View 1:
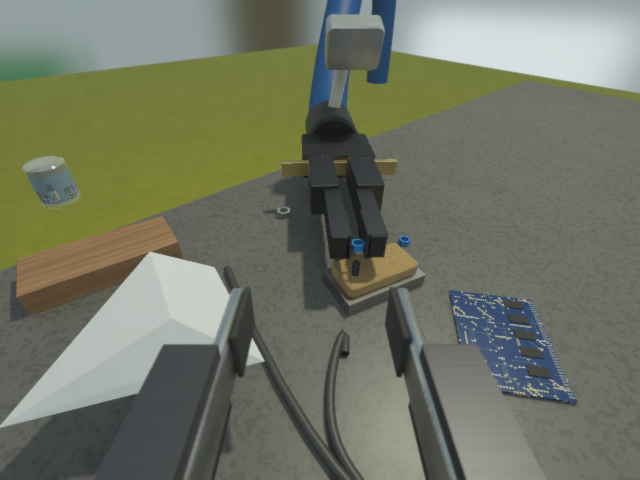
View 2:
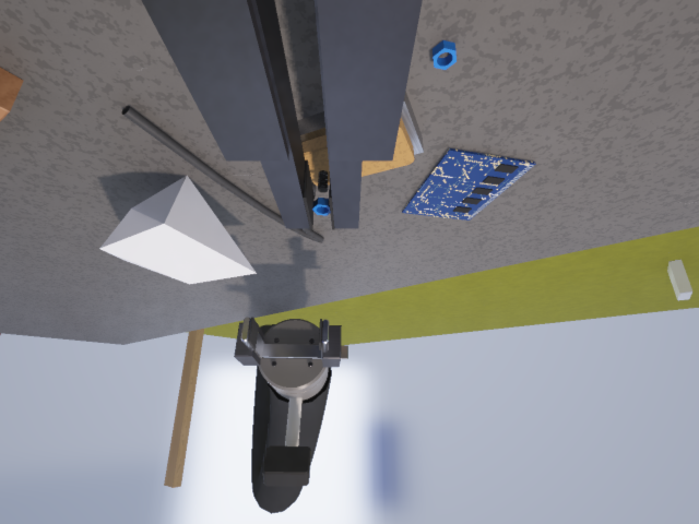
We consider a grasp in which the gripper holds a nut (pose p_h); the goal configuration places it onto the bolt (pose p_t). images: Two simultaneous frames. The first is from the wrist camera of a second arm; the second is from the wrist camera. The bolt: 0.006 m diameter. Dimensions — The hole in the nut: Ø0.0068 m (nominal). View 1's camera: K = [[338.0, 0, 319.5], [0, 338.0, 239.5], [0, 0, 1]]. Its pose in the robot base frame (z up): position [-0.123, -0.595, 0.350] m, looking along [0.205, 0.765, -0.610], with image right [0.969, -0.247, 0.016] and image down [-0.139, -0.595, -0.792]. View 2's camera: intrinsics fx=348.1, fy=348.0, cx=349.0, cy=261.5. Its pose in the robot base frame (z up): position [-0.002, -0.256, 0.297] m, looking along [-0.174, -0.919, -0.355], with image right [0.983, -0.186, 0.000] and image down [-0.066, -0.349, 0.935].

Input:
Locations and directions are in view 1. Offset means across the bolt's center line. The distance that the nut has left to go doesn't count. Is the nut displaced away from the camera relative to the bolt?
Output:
Yes
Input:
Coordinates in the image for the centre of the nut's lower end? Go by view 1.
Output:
(357, 248)
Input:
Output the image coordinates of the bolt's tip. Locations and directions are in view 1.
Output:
(356, 262)
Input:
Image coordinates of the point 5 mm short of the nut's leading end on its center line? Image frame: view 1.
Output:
(357, 242)
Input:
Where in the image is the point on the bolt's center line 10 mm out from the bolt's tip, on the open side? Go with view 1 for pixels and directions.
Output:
(357, 251)
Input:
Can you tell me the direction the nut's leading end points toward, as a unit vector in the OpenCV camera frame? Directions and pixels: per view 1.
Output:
[0.03, 0.85, 0.52]
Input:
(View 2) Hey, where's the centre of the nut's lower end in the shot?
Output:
(323, 202)
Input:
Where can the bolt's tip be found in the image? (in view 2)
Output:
(322, 190)
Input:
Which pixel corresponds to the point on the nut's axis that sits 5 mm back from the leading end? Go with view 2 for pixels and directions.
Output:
(322, 210)
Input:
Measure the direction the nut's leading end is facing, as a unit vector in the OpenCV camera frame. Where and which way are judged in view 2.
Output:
[0.04, -0.89, 0.46]
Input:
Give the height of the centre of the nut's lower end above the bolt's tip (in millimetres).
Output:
10.2
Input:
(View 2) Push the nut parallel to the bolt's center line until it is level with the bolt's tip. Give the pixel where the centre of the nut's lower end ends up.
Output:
(323, 186)
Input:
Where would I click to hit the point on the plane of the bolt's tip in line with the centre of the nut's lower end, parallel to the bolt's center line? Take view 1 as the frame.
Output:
(356, 259)
